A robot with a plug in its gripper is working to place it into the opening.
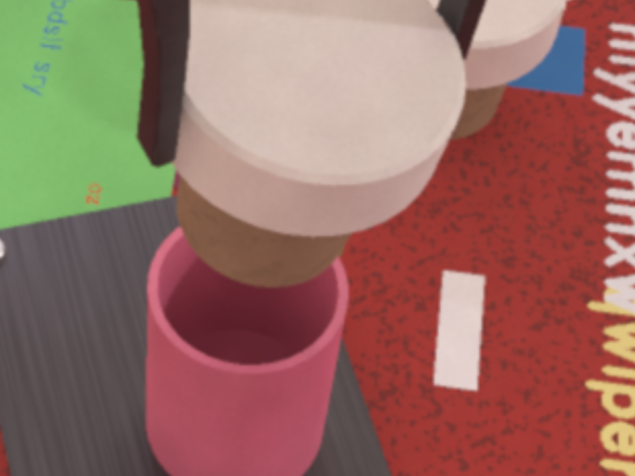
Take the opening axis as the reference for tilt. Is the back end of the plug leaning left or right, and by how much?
Right, 7°
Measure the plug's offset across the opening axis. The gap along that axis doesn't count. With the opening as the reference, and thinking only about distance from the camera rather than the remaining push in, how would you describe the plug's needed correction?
Further from the camera
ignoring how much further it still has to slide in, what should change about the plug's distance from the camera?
make it farther
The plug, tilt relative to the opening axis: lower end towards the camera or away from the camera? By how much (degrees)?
Away, 1°
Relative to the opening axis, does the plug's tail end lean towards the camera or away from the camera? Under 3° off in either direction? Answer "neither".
neither
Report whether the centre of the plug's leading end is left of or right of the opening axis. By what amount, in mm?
Right, 1.1 mm
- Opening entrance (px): [247, 287]
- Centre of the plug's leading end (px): [262, 212]
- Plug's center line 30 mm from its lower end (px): [303, 93]
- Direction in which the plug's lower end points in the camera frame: [-0.11, 0.52, 0.85]
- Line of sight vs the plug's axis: 36°
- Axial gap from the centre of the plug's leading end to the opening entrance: 24.3 mm
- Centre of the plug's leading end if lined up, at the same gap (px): [256, 201]
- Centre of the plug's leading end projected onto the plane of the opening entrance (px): [253, 298]
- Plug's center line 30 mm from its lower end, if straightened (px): [276, 86]
